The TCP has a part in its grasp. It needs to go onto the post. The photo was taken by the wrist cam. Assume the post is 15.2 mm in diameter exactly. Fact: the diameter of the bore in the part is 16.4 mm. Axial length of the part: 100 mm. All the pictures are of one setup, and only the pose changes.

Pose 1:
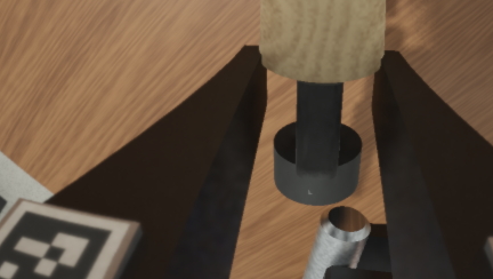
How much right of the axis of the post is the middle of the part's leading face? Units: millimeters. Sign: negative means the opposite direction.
-12.0
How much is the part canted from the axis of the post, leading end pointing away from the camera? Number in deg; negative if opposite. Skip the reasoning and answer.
4
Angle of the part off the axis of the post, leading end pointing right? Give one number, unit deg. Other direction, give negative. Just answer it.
9
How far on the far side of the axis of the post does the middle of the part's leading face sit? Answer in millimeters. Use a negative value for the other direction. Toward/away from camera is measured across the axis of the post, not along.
9.1

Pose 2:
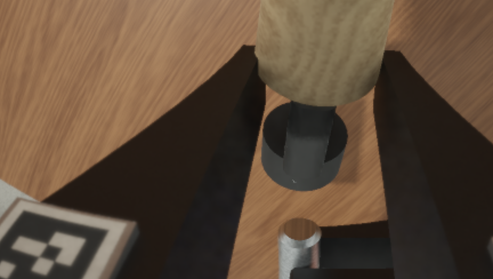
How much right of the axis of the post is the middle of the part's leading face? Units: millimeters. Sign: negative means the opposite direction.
0.0
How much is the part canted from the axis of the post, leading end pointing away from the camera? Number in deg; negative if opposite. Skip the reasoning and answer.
15
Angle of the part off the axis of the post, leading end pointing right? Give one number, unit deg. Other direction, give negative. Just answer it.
-5
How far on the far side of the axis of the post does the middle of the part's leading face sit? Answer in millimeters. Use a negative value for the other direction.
4.6

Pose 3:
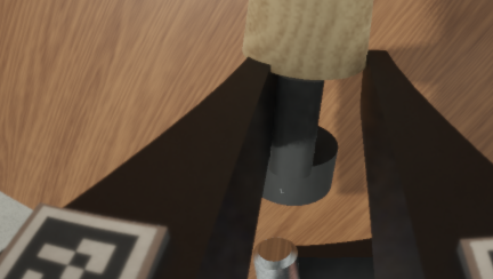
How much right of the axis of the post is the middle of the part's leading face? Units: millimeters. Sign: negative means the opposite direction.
7.0
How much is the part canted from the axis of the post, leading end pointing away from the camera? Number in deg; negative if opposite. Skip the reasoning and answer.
-1
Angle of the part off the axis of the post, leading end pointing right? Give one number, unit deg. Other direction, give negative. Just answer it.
-9
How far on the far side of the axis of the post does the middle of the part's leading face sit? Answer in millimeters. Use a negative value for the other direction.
1.9

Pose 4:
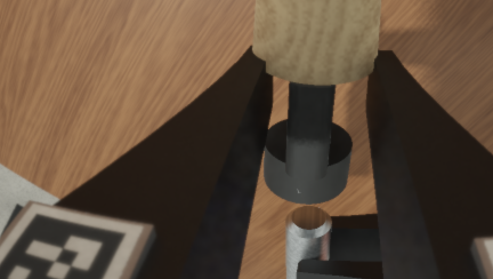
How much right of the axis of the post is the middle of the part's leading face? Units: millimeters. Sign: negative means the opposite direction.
-1.3
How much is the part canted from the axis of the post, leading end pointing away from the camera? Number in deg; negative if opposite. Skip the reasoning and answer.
0
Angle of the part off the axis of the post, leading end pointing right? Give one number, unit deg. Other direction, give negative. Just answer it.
-2
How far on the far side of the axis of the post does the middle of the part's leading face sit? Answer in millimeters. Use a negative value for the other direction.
1.0

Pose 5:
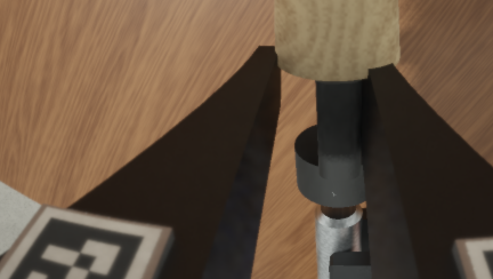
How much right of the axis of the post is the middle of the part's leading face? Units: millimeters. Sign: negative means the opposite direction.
0.3
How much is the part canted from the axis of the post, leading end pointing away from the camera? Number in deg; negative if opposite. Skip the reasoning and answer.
0
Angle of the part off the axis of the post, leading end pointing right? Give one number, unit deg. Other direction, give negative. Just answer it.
0
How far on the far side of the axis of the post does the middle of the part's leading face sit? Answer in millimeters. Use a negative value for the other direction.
0.3

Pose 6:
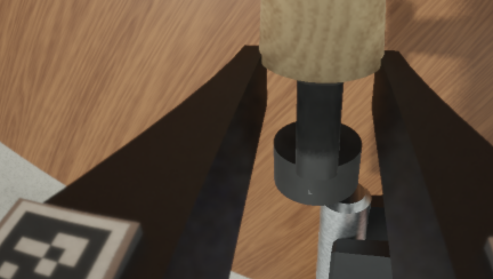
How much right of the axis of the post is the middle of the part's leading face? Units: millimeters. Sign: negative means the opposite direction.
-9.3
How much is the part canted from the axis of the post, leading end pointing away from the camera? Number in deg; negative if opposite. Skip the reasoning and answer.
0
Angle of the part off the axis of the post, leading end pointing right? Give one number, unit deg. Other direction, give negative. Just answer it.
0
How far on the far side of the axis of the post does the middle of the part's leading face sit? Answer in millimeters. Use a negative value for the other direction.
3.3

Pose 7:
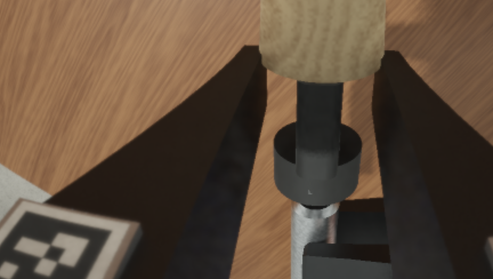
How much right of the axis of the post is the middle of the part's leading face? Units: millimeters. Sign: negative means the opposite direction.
0.0
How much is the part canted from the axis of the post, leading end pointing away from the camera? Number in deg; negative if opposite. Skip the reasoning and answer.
0
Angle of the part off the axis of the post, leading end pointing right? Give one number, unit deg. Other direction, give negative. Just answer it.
0
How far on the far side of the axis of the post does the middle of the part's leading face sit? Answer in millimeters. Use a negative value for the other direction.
0.0

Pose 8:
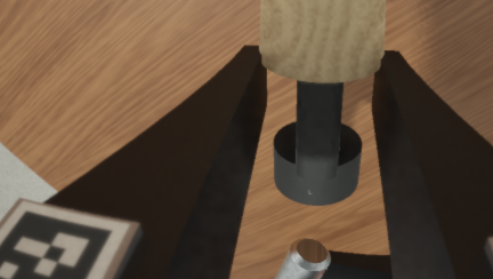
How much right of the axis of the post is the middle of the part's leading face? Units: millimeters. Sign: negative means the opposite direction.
-9.1
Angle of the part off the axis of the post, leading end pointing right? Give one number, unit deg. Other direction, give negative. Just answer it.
16
